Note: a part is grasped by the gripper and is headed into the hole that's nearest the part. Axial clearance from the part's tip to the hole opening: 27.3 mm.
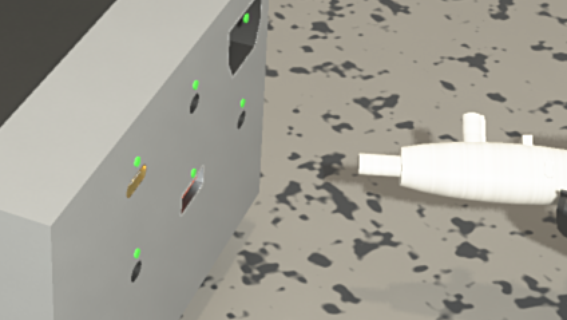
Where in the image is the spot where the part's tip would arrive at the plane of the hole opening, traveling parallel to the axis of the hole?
(242, 132)
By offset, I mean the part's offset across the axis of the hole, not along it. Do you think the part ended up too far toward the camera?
No
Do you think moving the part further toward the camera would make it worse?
No
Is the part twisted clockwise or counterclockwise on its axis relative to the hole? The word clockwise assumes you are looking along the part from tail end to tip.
counterclockwise
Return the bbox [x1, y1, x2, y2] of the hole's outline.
[237, 110, 245, 129]
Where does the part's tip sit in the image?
(358, 163)
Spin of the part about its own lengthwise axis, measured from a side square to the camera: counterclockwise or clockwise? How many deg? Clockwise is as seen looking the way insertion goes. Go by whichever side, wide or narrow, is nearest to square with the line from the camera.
Hard to tell from this view: somewhere between 42° clockwise and 12° clockwise. A closer look or another angle would help.
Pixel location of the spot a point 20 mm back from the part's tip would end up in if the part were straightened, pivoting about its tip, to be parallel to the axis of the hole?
(449, 188)
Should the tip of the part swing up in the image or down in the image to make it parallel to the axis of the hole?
up
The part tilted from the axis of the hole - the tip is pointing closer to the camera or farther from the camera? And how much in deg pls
17° closer
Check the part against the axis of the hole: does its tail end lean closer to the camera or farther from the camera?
farther
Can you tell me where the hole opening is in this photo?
(241, 119)
